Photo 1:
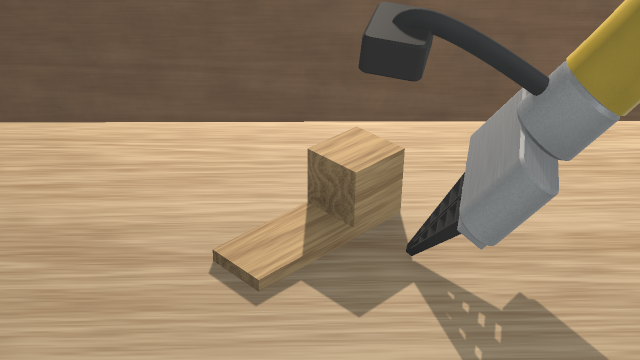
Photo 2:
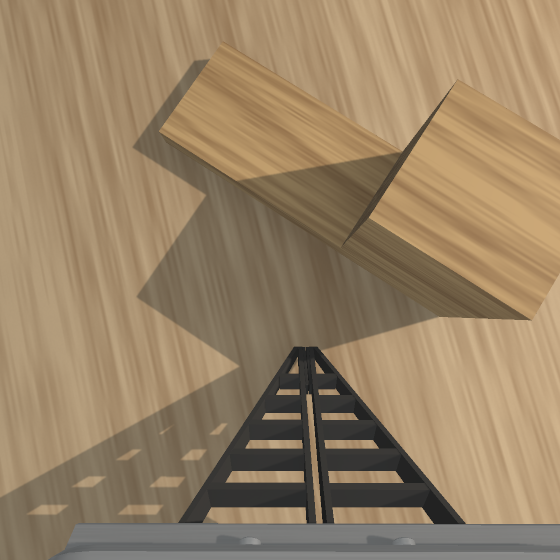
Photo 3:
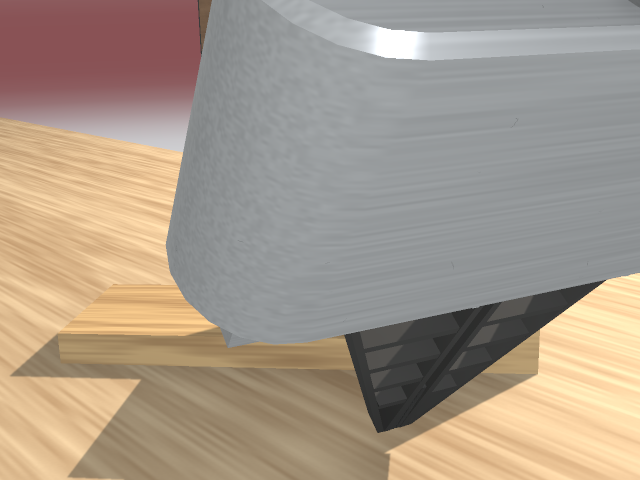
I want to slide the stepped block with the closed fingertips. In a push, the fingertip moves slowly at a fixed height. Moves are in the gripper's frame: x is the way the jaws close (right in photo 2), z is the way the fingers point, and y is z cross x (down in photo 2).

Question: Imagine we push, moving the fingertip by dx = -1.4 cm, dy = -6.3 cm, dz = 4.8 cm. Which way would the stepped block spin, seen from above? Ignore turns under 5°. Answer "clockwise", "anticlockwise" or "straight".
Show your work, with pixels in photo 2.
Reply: The push goes from (305, 351) to (272, 167).
In photo 2, it goes mostly up.
The center of mass is at (401, 201). Projected to the push's height, it's at (388, 212).
The push's line passes left of the center of mass.
Pushing up, left of the center of mass, turns it clockwise.
Answer: clockwise
